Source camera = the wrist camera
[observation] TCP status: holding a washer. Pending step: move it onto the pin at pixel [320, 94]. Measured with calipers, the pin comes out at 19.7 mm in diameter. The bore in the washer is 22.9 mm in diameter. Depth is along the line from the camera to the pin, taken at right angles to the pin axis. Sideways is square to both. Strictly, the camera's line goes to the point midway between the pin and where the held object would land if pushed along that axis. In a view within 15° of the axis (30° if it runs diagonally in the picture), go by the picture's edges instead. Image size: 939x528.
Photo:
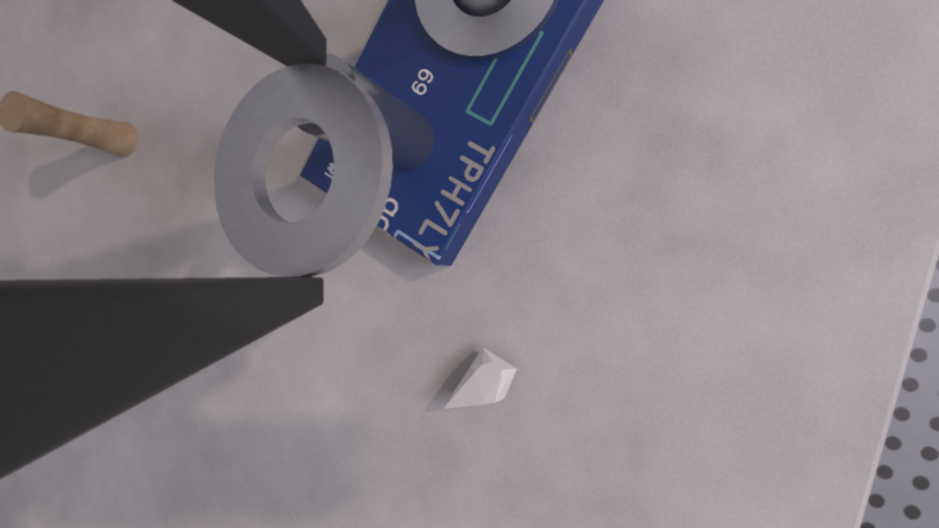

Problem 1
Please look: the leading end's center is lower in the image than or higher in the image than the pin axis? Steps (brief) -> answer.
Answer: Leading end at (304, 173), pin at (320, 94)
Gap along the axis ≈ 8.3 mm
Pushed straight on, it lands at (326, 180)
Its miss has a component of 77.2 px down in the image
Scale that way ≈ 4.2 px/mm
Offset = 77.2 / 4.2 = 18.4 mm
=> Lower
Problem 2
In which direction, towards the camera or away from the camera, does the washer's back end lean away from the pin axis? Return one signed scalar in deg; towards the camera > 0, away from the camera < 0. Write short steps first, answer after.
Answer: If it were straight, the washer would be seen about 37° from end-on
It's seen about 43° from end-on
Its back end leans 43 - 37 = 6° away from the camera, so its leading end points towards the camera
=> -6
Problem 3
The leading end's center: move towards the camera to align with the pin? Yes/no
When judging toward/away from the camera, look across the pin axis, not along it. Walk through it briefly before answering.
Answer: Leading end at (304, 173), pin at (320, 94)
Gap along the axis ≈ 8.3 mm
Pushed straight on, it lands at (326, 180)
Its miss has a component of 35.3 px towards the camera
Scale that way ≈ 3.54 px/mm
Offset = 35.3 / 3.54 = 10.0 mm
=> No
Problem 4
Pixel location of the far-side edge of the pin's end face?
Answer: (289, 81)
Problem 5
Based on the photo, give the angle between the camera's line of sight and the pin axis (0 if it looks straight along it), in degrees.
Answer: 39°
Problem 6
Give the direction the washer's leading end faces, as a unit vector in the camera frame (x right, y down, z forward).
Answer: [0.40, 0.04, 0.92]
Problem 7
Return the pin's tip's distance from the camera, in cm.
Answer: 13.8 cm
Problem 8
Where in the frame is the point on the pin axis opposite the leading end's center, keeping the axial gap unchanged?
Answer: (298, 82)
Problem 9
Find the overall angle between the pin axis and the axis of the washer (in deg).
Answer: 5°
